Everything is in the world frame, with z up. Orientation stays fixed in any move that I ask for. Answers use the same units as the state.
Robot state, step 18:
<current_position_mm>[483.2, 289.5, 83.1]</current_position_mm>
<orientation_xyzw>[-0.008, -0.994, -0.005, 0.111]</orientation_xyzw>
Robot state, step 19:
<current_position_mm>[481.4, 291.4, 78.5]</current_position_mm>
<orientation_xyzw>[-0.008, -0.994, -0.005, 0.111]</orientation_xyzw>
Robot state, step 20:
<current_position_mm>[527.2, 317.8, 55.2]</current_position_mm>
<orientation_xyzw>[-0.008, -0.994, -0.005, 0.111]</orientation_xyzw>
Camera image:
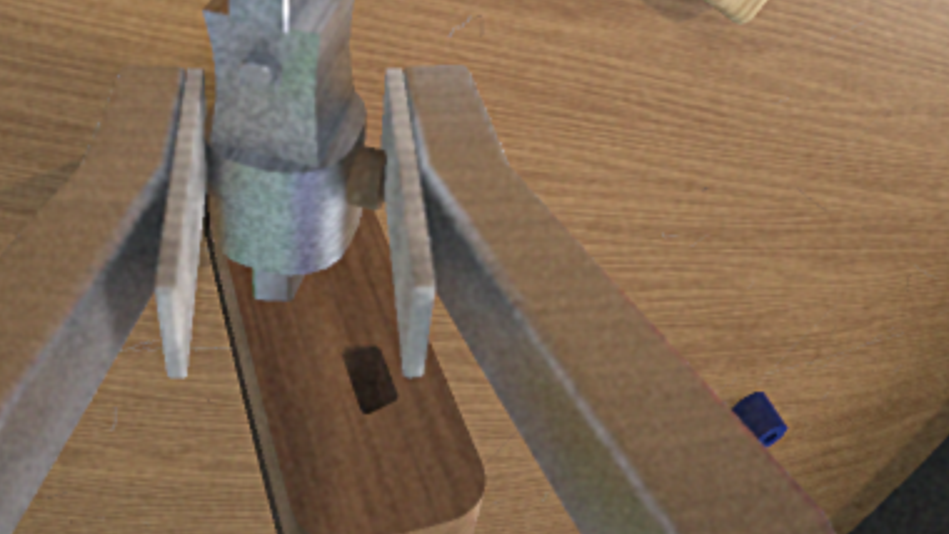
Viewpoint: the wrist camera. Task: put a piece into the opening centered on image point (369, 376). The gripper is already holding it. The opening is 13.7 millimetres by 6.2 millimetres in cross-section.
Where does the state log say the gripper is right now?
[527.2, 317.8, 55.2]
